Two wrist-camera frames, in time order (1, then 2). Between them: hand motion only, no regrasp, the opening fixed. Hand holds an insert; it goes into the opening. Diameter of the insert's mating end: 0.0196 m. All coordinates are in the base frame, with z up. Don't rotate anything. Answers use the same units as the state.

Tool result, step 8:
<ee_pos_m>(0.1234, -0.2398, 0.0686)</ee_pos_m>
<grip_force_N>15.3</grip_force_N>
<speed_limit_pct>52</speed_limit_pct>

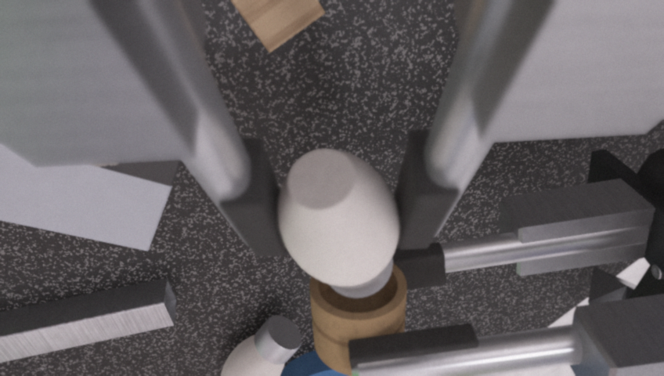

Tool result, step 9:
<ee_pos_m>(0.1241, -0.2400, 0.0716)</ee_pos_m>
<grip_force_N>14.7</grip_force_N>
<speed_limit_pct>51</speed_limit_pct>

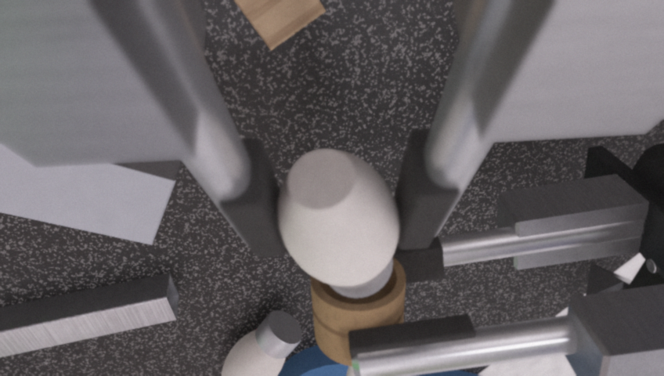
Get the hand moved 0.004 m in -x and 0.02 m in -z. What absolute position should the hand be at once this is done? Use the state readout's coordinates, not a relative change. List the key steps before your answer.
Now at (0.1241, -0.2400, 0.0716)
Move by (-0.0040, 0.0000, -0.0200)
x: 0.1241 - 0.0040 = 0.1201
y: -0.2400 + 0.0000 = -0.2400
z: 0.0716 - 0.0200 = 0.0516
Answer: (0.1201, -0.2400, 0.0516)

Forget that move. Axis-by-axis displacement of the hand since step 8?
(0.0007, -0.0002, 0.0030)
